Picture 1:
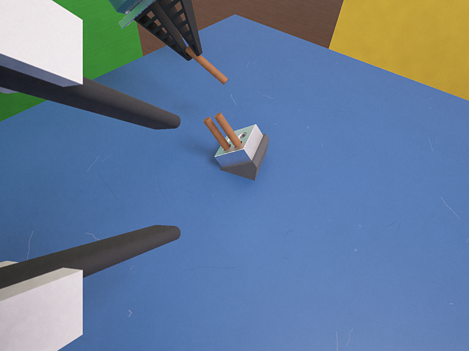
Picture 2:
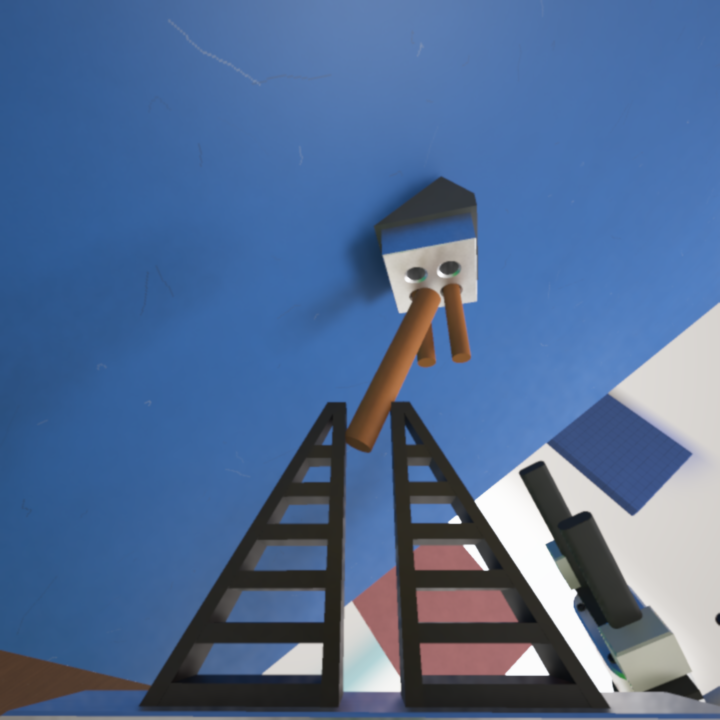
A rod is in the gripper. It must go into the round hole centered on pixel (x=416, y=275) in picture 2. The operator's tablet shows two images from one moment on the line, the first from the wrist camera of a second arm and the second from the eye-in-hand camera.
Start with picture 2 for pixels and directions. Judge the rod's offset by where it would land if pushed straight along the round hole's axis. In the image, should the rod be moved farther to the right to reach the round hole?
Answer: No
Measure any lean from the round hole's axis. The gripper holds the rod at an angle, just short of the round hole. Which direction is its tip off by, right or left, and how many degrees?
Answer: Right, 24.7 degrees
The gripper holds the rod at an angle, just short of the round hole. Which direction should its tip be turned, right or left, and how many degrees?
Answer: Left, 24.7 degrees
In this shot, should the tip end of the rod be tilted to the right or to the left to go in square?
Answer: It should be tilted to the left.
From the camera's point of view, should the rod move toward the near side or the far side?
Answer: Toward the far side.
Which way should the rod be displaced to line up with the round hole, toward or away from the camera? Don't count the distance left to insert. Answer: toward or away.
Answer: away
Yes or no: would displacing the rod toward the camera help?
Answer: No
